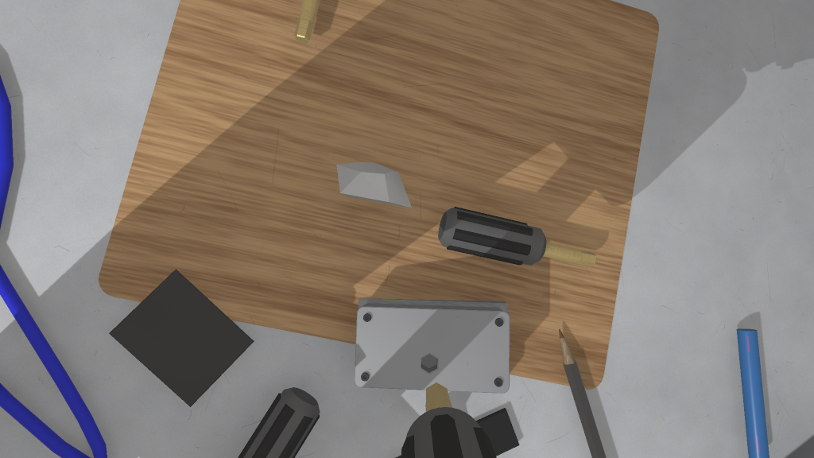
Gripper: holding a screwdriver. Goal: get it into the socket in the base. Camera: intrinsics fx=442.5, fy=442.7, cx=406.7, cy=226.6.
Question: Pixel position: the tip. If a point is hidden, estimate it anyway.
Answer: [436, 393]
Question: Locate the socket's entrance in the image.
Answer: [429, 363]
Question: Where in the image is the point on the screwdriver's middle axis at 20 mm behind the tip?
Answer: [440, 419]
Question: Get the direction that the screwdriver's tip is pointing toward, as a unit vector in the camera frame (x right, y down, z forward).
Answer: [0.00, -0.02, 1.00]
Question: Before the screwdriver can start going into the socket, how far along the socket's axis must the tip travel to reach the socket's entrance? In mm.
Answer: Unclear when looking along the axis: about 50 to 74 mm. A look from the side would help.
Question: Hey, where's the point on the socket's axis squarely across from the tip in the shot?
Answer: [431, 404]
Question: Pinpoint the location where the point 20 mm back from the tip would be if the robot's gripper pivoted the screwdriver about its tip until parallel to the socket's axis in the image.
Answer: [438, 412]
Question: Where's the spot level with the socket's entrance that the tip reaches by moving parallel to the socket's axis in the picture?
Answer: [433, 356]
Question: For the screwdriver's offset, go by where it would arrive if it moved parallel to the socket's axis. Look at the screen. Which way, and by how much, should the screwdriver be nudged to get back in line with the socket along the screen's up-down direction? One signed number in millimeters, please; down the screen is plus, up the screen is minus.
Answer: +4 mm
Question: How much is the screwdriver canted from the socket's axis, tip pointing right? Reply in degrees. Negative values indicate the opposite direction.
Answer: -2
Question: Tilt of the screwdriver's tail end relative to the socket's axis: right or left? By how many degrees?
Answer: Right, 2 deg
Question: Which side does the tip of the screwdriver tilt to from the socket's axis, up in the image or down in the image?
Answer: Up
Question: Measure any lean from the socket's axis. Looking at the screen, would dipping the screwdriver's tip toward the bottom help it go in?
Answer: Yes
